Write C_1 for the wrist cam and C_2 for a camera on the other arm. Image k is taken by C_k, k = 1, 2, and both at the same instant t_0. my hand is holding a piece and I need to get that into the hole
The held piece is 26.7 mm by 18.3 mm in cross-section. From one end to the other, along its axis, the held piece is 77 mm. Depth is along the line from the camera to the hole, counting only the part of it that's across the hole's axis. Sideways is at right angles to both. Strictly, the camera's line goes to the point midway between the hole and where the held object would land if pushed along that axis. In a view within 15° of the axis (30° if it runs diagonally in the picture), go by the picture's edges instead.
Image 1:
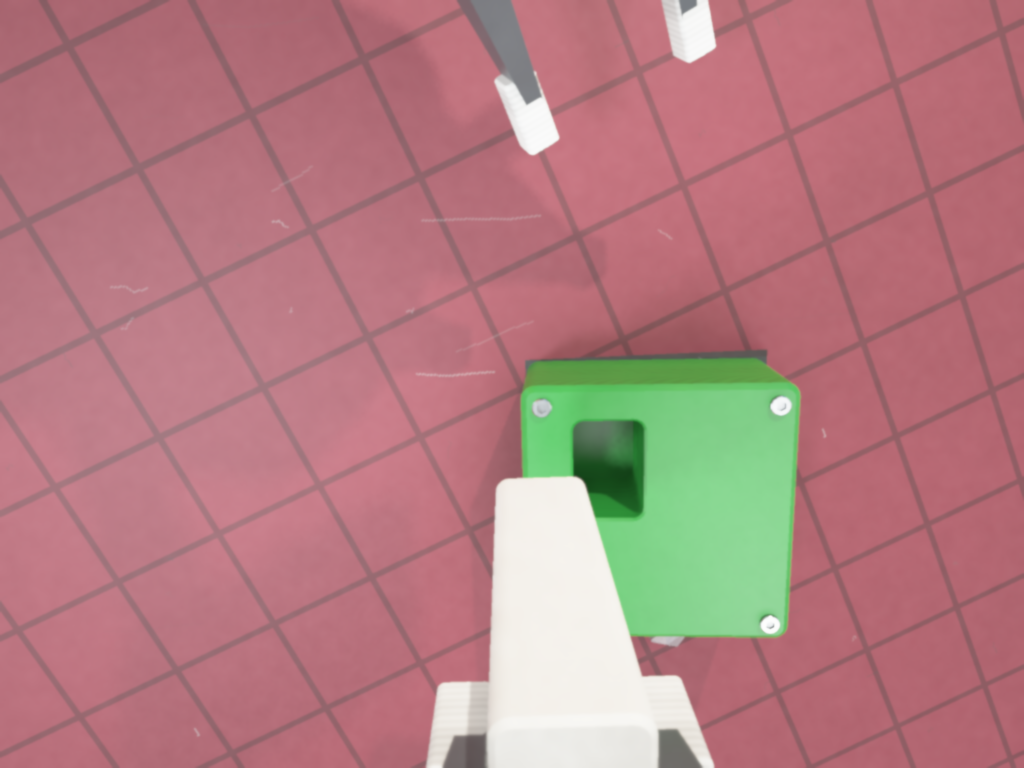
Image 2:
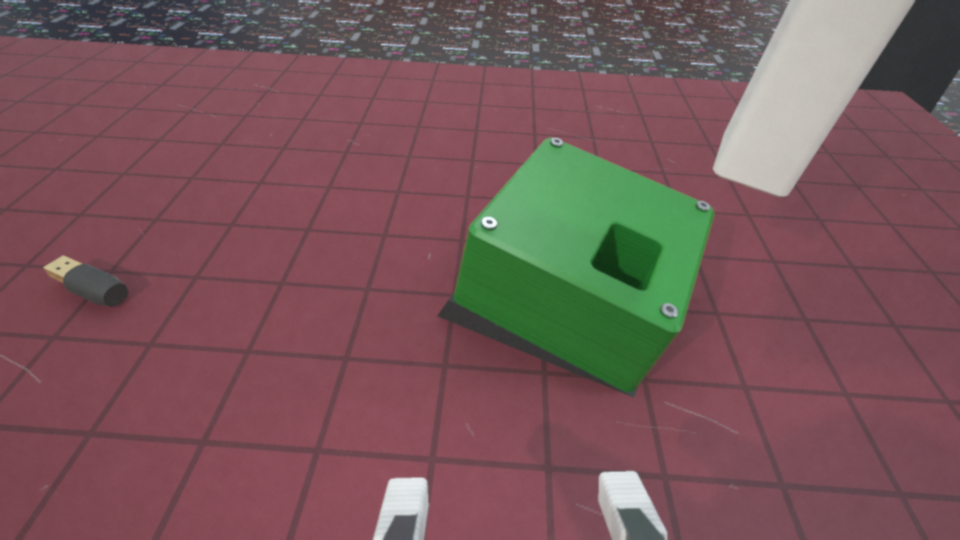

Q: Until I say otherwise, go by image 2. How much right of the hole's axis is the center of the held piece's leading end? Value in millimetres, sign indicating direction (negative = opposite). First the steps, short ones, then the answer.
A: Tip at (753, 163), hole at (628, 253)
Gap along the axis ≈ 44.5 mm
Pushed straight in, it lands at (676, 277)
Its miss has a component of 53.0 px right
Scale that way ≈ 3.2 px/mm
Offset = 53.0 / 3.2 = 16.6 mm
Final answer: 16.6
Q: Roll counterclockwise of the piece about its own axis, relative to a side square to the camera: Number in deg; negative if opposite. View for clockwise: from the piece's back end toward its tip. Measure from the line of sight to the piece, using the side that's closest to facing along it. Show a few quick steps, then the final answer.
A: Across its tip, its midline runs from (720, 152) to (786, 174)
Square to the camera, that would run from (721, 151) to (785, 176)
So it's rolled about 7° counterclockwise
Final answer: 7
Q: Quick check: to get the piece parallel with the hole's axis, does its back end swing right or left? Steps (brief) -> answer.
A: Tip at (753, 163)
30 mm back along its center line: (818, 47)
If it were straight, that would be at (829, 50)
The difference has a component of 10.8 px left
At about 4.9 px/mm, that's 10.8 / 4.9 = 2.2 mm
Its back end leans asin(2.2 / 30) = 4° that way, so its tip points right
Final answer: right
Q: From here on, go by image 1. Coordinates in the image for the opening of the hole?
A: (608, 470)
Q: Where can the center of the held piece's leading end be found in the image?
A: (541, 537)
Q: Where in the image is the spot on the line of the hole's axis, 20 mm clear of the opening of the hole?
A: (613, 498)
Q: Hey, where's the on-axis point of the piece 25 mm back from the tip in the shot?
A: (548, 595)
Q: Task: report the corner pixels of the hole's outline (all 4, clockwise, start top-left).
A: (572, 421), (645, 421), (644, 519), (573, 519)
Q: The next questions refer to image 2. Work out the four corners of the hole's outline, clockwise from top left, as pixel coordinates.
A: (613, 219), (664, 243), (645, 292), (589, 265)
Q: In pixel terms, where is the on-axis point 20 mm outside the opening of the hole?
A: (654, 207)
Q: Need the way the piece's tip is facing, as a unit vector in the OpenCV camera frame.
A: [-0.11, 0.71, 0.70]
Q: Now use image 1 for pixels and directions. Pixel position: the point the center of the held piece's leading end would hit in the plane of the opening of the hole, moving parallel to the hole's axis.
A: (546, 468)
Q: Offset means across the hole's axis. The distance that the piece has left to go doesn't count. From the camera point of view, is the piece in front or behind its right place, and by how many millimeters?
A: In front, 1.6 mm
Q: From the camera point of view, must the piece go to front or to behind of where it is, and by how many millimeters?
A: To behind, 1.6 mm
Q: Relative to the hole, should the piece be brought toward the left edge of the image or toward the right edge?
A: It should be brought toward the right edge.
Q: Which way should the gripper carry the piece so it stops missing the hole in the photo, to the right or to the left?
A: It should carry it to the right.
